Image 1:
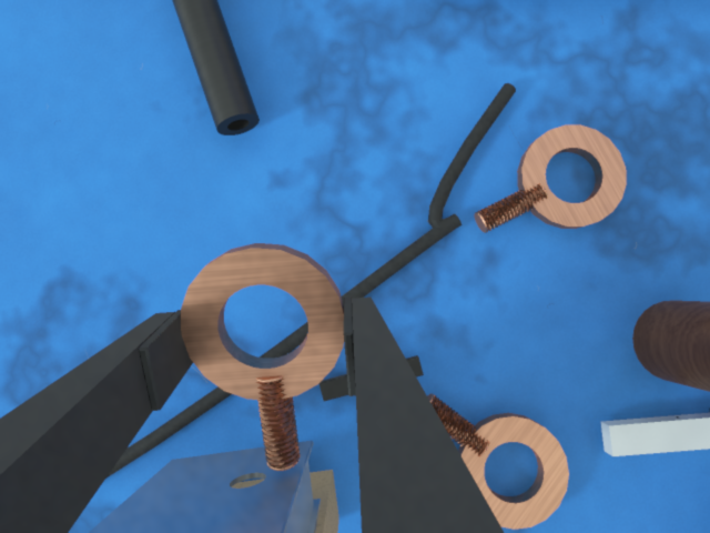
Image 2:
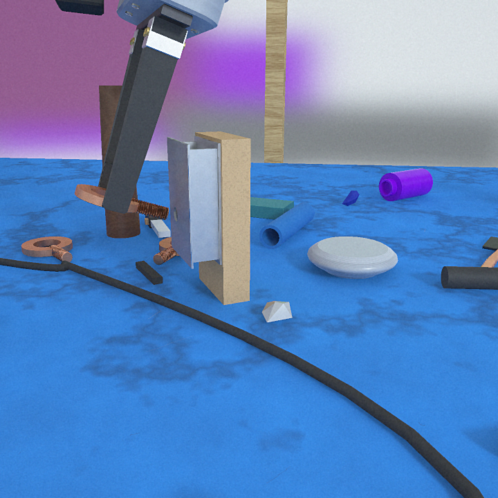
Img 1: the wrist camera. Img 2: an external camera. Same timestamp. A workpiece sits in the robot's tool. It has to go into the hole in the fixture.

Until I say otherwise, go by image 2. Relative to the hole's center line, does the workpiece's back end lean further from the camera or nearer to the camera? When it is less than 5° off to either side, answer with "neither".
neither

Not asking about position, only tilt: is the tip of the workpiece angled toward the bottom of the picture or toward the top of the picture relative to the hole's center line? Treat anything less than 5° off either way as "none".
down

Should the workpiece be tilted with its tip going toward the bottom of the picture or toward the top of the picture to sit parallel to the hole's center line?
up

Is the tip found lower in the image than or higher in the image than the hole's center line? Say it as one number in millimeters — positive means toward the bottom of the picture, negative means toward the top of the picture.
-0.8

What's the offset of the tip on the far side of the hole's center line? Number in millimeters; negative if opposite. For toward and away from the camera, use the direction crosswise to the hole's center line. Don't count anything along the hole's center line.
10.6

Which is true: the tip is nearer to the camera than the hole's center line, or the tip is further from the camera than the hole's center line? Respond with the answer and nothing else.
further

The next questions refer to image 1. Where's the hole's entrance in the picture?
(247, 480)

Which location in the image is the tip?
(283, 459)

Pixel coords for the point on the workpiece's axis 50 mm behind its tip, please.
(261, 298)

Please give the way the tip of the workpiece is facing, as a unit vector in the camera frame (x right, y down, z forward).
[0.07, 0.96, 0.26]

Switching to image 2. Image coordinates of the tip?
(166, 213)

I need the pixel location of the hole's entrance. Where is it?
(175, 214)

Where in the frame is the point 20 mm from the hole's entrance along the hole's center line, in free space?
(147, 216)

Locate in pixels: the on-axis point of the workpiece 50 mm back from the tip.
(96, 195)

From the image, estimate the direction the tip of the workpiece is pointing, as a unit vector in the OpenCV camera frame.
[0.89, 0.22, 0.41]

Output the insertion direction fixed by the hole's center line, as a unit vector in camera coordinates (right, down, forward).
[0.92, -0.12, 0.38]

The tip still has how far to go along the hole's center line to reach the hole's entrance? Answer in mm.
3.7 mm

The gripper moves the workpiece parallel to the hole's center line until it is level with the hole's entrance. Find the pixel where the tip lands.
(171, 213)

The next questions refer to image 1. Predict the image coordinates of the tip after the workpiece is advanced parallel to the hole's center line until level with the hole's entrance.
(285, 472)

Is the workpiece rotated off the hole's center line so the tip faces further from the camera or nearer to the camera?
further

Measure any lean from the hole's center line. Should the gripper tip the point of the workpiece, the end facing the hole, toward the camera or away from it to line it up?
Toward the camera

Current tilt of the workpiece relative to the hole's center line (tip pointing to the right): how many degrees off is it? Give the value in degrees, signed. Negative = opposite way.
1

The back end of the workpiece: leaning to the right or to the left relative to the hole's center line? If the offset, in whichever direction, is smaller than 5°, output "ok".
ok
